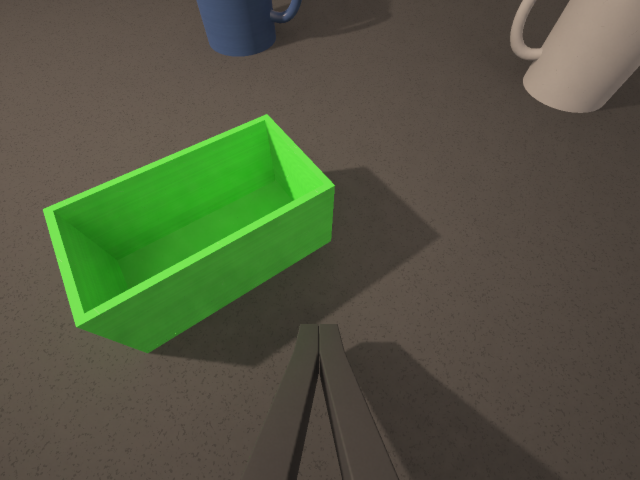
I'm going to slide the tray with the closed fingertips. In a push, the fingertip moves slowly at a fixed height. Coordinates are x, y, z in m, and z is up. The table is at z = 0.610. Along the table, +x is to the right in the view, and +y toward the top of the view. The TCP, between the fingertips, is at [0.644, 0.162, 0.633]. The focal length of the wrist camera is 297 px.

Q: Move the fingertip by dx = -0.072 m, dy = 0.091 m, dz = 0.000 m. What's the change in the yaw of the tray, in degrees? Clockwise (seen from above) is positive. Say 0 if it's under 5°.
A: -30

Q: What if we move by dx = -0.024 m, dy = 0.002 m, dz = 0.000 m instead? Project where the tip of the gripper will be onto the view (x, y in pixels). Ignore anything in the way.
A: [272, 331]

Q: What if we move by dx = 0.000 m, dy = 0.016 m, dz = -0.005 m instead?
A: [319, 307]

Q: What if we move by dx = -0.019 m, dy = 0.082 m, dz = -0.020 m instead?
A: [292, 225]

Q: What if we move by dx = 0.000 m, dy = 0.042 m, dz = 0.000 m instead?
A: [319, 262]

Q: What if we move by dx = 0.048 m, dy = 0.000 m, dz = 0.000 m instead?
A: [410, 335]

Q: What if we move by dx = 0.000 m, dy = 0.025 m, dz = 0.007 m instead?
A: [319, 285]
